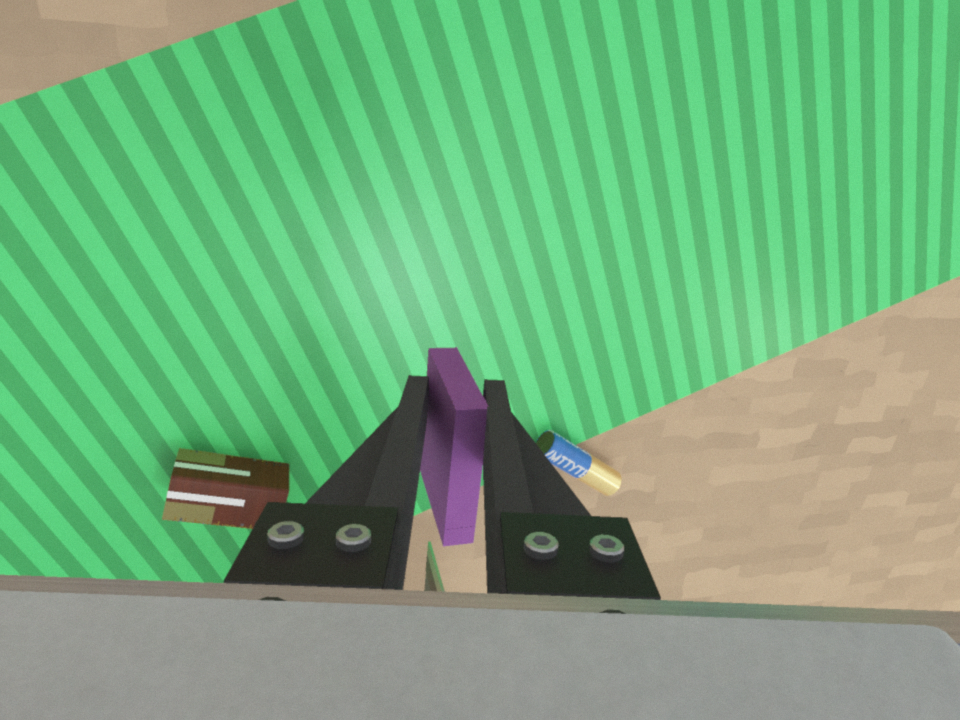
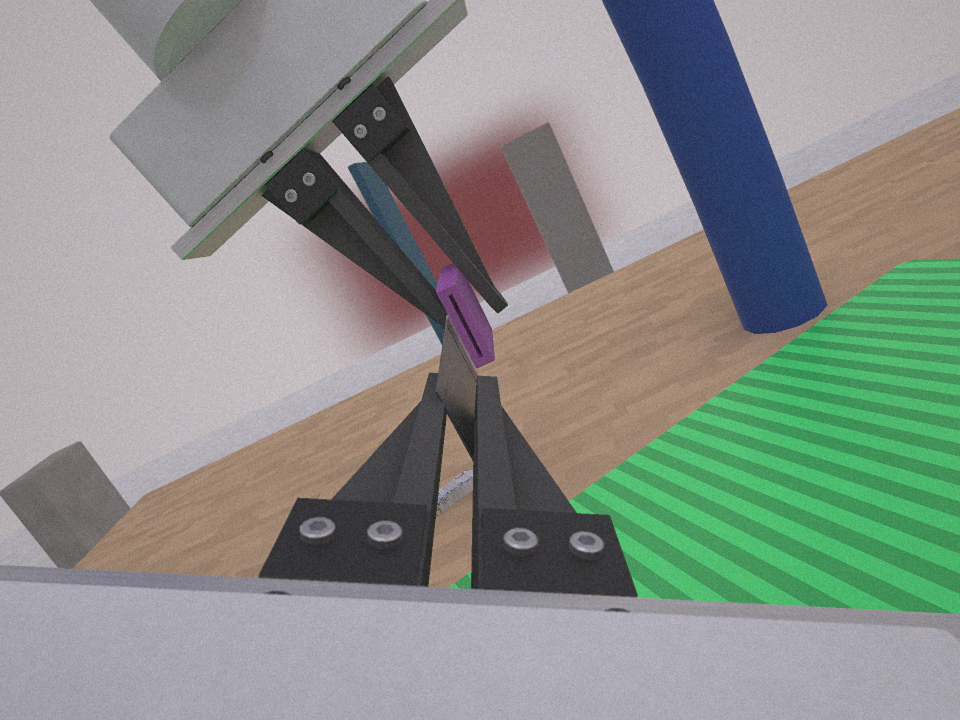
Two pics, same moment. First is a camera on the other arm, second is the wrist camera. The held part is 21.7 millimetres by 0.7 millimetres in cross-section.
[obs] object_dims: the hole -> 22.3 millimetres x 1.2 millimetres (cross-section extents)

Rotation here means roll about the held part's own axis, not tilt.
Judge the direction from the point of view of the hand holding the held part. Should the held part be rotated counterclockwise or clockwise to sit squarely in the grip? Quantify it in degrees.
clockwise, 29.4°

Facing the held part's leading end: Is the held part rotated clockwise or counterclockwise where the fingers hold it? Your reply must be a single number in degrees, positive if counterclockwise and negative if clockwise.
-29.4

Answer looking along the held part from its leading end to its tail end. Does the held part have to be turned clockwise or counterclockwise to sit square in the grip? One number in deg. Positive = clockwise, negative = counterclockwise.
-29.4
